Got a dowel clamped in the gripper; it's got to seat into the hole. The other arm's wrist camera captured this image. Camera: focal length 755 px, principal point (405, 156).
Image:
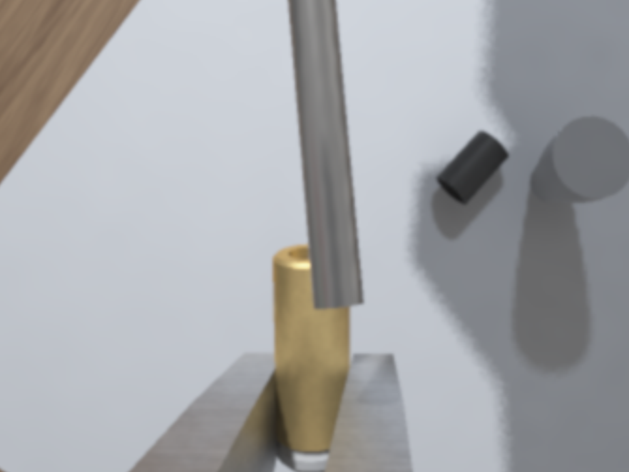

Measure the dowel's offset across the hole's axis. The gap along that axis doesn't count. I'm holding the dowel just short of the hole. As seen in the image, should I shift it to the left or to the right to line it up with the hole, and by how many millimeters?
To the left, 3 mm
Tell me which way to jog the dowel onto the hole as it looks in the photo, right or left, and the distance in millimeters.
Left, 3 millimeters
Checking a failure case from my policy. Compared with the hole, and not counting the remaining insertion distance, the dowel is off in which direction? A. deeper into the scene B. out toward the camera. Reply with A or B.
B
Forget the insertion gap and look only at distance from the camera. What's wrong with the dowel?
Too close to the camera.
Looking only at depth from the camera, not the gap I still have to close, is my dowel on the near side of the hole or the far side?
It's on the near side.
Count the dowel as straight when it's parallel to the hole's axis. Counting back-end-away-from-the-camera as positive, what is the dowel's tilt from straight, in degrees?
15.5 degrees
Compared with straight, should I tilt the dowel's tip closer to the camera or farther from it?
Farther from the camera.
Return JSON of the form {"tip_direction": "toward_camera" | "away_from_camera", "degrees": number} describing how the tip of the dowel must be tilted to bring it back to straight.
{"tip_direction": "away_from_camera", "degrees": 15.5}
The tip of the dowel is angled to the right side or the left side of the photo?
It is angled to the right side.
